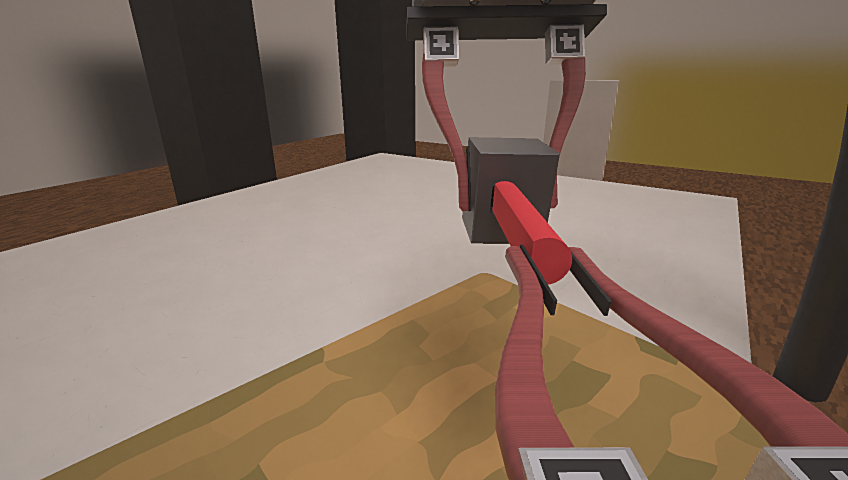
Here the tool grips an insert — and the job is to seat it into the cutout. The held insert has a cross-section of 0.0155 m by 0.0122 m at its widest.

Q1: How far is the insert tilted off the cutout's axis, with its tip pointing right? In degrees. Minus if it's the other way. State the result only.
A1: 3

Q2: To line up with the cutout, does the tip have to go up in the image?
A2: no

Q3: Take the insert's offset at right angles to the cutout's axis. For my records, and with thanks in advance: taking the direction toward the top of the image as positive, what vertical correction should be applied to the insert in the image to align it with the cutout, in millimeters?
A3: -2.6 mm

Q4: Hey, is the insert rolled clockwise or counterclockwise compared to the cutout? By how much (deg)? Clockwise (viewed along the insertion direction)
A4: 0°

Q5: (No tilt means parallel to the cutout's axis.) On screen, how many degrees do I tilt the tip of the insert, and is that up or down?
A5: 4°, up

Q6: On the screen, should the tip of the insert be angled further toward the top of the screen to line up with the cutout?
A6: Yes
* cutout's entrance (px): (500, 200)
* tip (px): (503, 197)
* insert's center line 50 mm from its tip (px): (527, 234)
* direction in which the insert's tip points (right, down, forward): [0.03, -0.36, 0.93]
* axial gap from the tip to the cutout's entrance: 4.0 mm
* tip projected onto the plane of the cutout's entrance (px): (501, 194)
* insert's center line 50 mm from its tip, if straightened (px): (534, 243)
